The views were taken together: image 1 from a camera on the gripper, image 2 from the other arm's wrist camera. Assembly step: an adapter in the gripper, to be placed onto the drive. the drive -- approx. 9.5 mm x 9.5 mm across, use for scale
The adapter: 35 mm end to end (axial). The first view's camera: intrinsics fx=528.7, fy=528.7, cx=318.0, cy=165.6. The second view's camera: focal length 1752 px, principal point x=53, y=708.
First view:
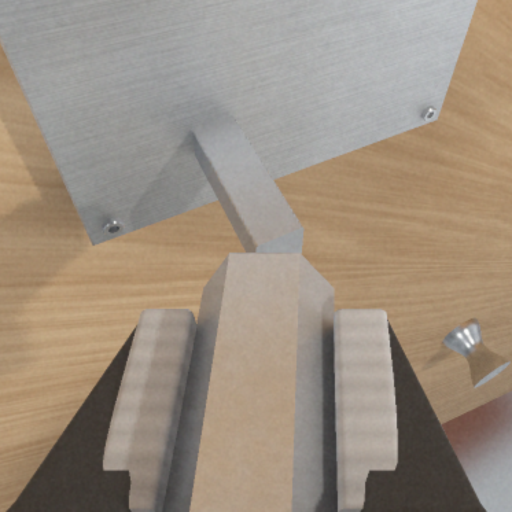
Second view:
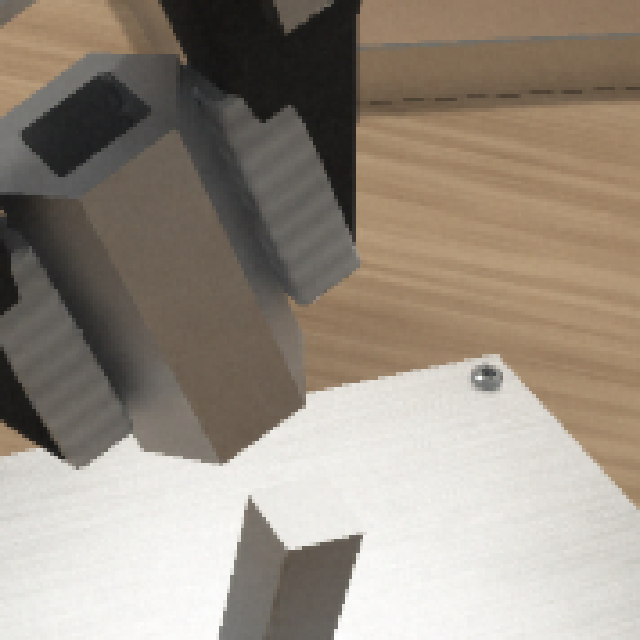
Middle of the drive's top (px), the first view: x=279, y=250
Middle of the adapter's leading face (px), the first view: x=268, y=286
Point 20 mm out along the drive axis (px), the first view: x=334, y=345
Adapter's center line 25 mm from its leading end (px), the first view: x=254, y=461
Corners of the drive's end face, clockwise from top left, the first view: x=255, y=246, x=304, y=226, x=301, y=254, x=256, y=274
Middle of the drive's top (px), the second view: x=306, y=511
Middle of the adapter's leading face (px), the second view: x=223, y=394
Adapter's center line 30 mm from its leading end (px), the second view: x=108, y=170
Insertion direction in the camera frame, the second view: [-0.08, 0.67, 0.74]
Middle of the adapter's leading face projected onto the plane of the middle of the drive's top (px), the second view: x=208, y=469
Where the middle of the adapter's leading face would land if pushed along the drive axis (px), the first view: x=242, y=237
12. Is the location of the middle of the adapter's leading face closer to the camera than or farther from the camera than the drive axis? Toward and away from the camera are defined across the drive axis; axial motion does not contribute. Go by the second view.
Farther
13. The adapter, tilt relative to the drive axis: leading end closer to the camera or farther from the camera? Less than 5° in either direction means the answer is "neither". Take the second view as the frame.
Farther
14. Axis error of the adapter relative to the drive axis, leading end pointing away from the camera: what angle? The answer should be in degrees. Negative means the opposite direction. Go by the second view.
+13
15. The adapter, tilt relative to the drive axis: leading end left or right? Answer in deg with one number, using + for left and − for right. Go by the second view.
-27
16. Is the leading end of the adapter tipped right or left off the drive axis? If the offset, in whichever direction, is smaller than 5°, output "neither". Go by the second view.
Right
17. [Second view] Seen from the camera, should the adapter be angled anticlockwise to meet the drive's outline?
No
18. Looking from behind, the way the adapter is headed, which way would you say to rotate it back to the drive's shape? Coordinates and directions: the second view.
Clockwise.
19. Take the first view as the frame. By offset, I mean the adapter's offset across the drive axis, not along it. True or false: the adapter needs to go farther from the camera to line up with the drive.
True
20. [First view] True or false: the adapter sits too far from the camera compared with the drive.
False
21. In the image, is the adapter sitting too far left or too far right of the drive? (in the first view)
Left
